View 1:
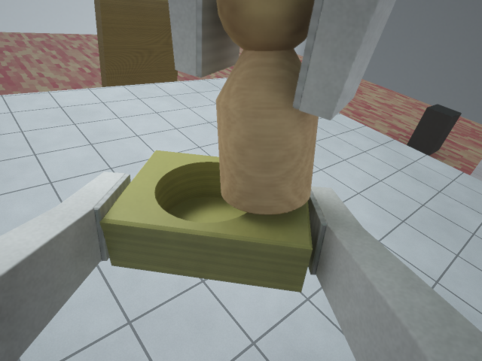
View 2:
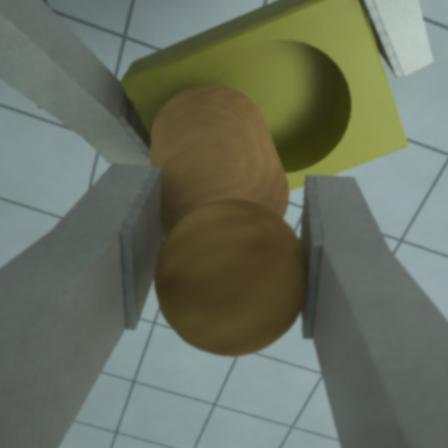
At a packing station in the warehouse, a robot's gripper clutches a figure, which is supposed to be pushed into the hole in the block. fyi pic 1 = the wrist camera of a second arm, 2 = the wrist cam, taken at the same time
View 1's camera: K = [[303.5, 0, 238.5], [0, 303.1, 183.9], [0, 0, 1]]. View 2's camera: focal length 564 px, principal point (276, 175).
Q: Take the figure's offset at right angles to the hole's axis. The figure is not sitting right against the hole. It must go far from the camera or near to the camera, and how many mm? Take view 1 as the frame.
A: Far from the camera, by 2 mm.
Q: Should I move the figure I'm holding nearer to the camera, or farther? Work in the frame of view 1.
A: I should move it farther.
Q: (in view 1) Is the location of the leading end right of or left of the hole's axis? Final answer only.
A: Right
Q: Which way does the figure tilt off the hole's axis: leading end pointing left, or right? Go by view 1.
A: Right
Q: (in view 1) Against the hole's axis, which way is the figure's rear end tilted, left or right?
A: Left
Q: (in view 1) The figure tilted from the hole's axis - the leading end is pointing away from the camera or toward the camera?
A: Toward
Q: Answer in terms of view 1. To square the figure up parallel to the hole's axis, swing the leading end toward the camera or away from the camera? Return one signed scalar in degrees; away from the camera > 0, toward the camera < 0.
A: 5.9
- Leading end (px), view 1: (265, 191)
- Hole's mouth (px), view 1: (208, 187)
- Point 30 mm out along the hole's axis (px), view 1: (207, 82)
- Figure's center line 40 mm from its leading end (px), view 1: (268, 30)
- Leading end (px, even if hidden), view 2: (210, 138)
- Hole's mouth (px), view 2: (281, 110)
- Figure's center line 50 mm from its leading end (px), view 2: (235, 295)
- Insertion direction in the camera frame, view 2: [-0.06, -0.44, 0.89]
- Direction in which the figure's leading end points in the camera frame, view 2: [-0.17, -0.49, 0.86]
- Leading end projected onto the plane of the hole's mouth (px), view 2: (210, 135)
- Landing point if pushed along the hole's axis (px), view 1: (264, 195)
